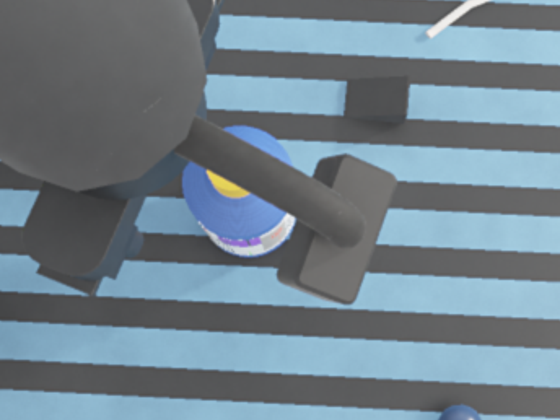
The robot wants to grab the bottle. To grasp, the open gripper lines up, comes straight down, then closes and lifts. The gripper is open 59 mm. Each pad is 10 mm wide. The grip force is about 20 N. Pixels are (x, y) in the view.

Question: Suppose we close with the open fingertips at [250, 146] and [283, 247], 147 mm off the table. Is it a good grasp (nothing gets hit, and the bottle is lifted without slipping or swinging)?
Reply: No.
